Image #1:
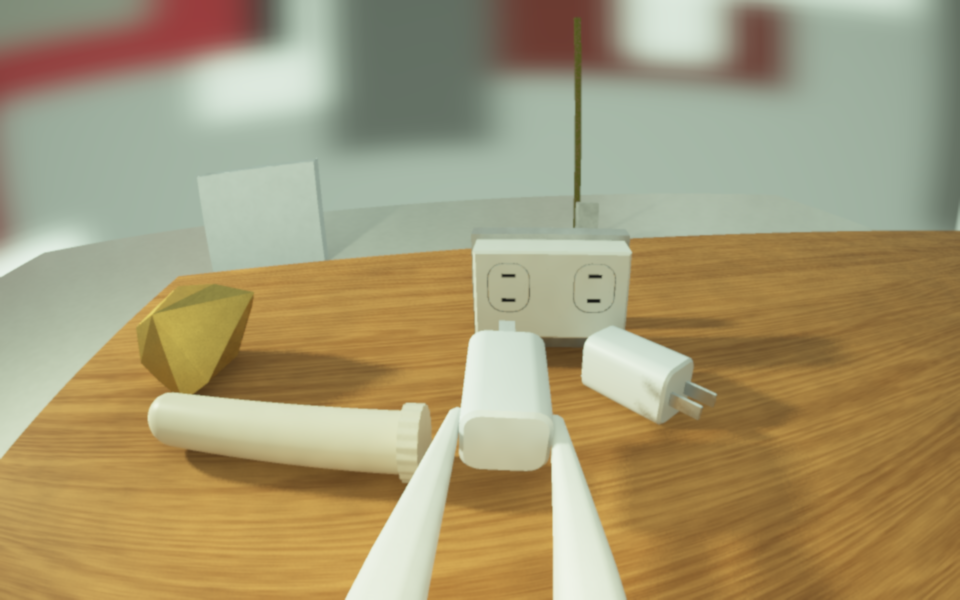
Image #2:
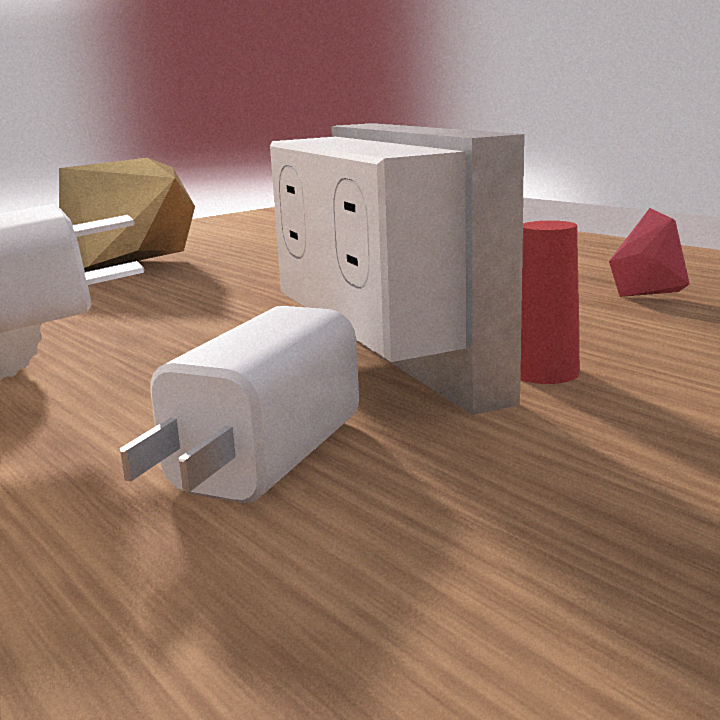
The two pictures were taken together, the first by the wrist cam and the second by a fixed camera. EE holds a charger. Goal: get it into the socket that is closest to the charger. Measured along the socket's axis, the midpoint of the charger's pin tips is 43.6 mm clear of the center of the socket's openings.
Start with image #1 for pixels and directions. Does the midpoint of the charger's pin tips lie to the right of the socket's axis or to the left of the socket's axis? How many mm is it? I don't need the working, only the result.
1.2 mm right

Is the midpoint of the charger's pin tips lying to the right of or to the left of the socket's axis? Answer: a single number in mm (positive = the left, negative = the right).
-1.2

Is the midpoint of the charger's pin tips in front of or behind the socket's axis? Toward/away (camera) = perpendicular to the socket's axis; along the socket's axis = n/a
behind

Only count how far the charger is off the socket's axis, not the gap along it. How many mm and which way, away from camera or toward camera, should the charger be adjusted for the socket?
3.5 mm toward the camera.

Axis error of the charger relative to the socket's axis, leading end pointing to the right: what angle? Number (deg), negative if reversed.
-3

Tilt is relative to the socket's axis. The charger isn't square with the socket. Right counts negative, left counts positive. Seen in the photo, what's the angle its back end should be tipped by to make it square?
3°

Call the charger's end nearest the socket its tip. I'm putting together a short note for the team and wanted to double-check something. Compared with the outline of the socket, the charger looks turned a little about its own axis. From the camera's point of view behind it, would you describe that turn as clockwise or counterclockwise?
Clockwise

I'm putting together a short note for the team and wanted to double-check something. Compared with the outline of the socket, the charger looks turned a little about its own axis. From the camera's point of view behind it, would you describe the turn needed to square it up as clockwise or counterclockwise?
Counterclockwise

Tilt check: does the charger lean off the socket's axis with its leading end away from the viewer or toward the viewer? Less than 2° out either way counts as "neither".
toward
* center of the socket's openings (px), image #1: (508,288)
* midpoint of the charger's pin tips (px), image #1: (506,335)
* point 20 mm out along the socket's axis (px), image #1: (506,304)
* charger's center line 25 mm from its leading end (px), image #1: (505,371)
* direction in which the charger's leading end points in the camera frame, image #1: [0.04, -0.46, 0.89]
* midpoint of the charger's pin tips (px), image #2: (136,243)
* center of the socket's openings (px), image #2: (292,212)
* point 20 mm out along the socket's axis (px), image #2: (222,219)
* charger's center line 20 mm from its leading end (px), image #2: (58,259)
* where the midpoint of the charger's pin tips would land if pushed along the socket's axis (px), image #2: (294,225)
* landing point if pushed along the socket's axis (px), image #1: (510,295)
